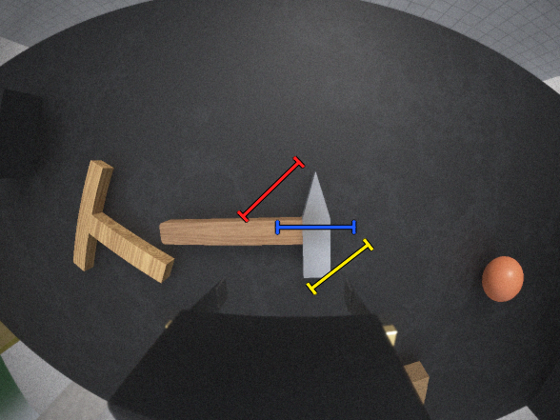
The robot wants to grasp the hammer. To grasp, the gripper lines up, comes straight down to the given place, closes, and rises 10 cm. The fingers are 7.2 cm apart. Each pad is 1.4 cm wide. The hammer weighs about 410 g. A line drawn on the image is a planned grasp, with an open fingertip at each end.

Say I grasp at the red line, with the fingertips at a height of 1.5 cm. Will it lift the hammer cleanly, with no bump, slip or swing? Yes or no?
No
